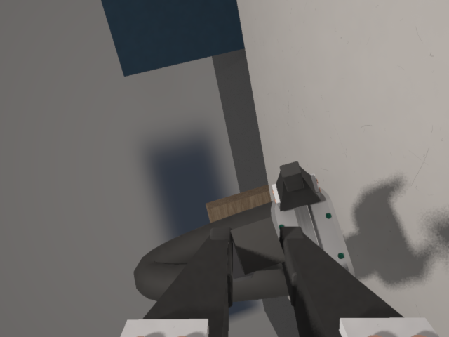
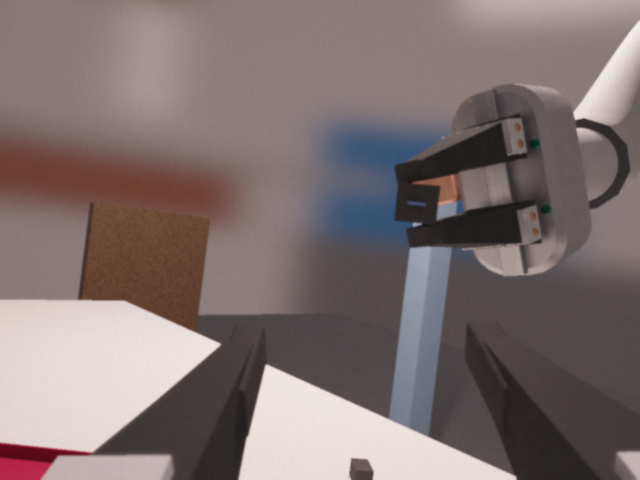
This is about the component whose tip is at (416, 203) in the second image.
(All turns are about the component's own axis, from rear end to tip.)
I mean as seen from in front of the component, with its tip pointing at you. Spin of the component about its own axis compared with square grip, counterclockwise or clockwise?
clockwise
